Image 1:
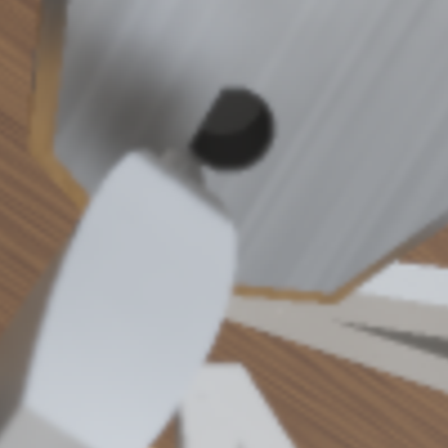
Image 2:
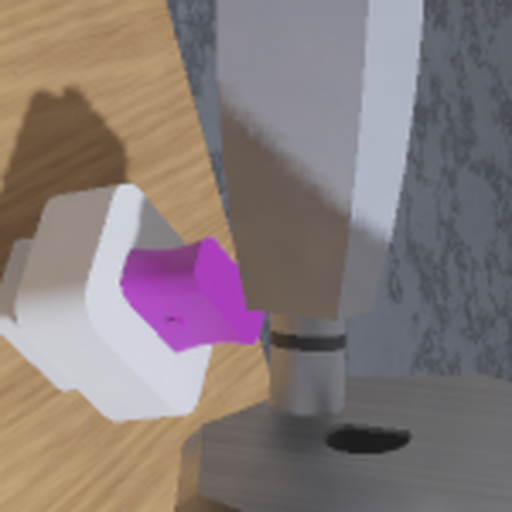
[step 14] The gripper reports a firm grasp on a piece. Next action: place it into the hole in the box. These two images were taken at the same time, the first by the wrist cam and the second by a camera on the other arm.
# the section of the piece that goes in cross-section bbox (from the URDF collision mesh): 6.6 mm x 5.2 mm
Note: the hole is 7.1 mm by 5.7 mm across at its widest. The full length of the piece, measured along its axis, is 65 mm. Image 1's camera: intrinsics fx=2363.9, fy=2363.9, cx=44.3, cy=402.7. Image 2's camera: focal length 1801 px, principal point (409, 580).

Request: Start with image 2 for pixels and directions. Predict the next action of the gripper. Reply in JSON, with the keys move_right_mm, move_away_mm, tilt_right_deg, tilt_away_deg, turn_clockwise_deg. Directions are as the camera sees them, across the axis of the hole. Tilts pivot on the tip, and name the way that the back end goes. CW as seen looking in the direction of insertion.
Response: {"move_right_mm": 5.2, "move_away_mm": -4.6, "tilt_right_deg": -4, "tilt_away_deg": -10, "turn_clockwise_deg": -4}
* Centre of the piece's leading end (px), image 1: (167, 185)
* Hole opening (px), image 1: (229, 130)
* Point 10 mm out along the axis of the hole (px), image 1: (238, 173)
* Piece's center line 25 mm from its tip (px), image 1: (128, 278)
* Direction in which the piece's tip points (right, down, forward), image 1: [0.17, -0.36, 0.92]
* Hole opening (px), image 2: (366, 437)
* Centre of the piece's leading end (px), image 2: (305, 408)
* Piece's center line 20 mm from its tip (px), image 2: (315, 174)
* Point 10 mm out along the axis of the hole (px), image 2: (364, 325)
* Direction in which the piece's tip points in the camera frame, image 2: [-0.06, 0.96, 0.28]
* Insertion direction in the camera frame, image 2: [0.00, 0.89, 0.45]
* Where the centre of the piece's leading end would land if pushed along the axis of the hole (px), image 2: (306, 418)
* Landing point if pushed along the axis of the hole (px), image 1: (167, 181)
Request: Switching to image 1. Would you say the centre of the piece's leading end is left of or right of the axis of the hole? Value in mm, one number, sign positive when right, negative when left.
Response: -5.9
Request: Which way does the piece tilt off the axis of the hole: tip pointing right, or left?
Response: Right
